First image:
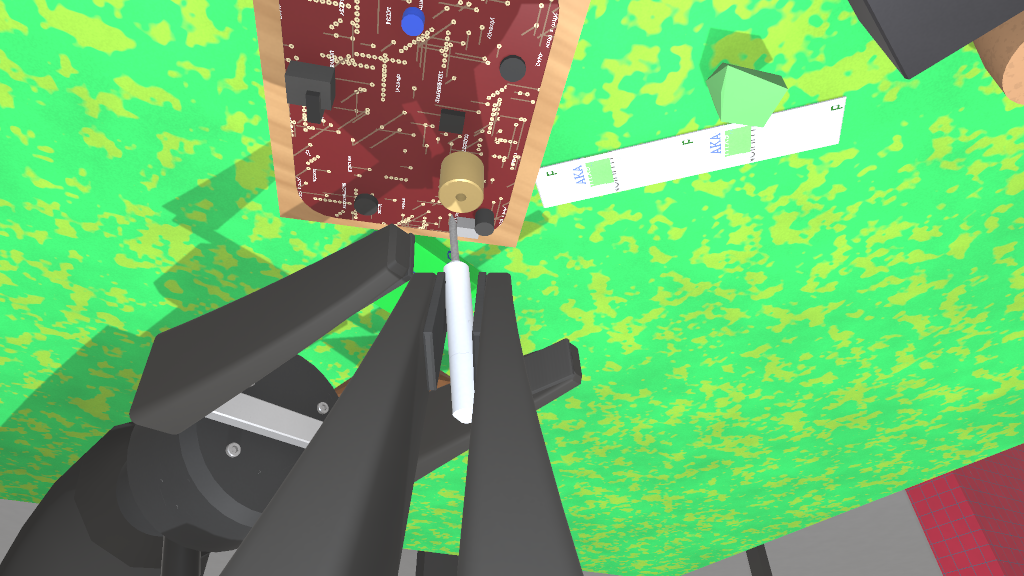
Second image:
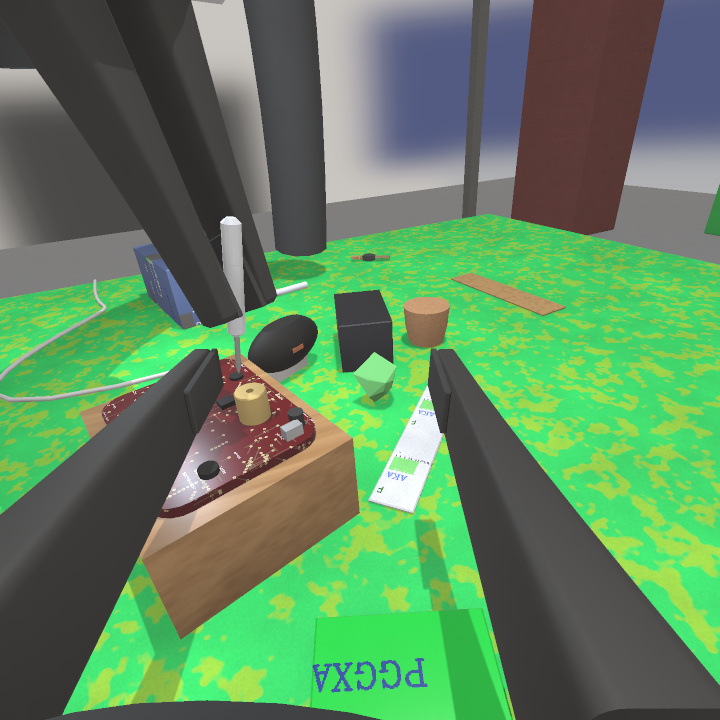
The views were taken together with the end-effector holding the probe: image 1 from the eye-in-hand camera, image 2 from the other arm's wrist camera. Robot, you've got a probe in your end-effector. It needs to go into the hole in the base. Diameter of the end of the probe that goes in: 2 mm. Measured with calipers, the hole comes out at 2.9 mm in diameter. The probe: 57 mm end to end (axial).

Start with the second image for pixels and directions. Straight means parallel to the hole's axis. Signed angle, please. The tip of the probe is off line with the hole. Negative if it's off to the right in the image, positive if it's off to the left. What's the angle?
8°
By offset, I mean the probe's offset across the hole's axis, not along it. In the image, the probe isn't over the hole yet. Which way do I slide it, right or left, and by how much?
Right, 2 mm
